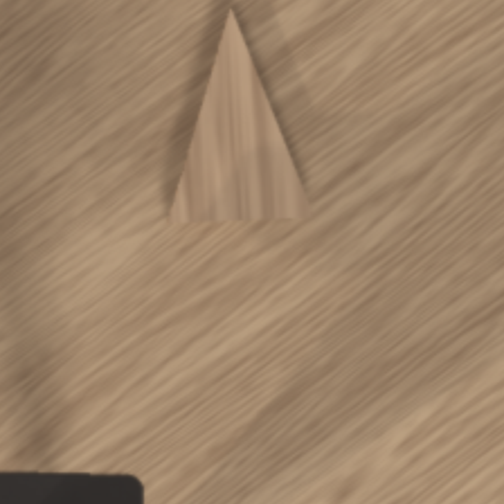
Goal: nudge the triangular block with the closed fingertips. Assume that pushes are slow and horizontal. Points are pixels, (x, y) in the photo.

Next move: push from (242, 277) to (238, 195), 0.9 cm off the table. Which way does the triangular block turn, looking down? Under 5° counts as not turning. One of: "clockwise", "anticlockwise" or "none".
none
